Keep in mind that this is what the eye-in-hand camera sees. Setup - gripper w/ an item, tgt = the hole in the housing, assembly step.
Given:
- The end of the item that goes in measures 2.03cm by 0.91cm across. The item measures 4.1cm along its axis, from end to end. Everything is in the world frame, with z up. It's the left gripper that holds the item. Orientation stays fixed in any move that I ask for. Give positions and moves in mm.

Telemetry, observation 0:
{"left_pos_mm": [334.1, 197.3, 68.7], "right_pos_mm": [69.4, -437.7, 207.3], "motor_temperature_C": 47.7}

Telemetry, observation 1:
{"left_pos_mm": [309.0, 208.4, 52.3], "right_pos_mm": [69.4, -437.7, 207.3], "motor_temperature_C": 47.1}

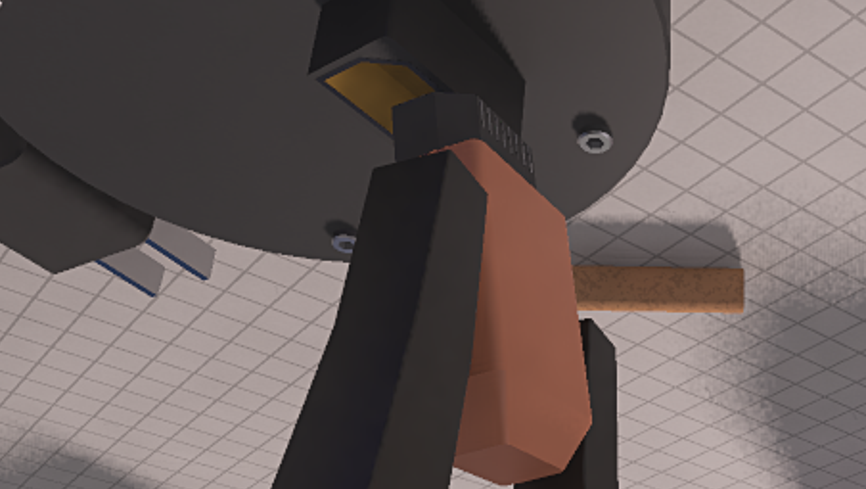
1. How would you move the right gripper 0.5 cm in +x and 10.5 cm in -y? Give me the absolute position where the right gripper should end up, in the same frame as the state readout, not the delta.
[74.4, -542.7, 207.3]
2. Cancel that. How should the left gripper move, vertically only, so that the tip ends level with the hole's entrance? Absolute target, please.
[309.0, 208.4, 49.1]
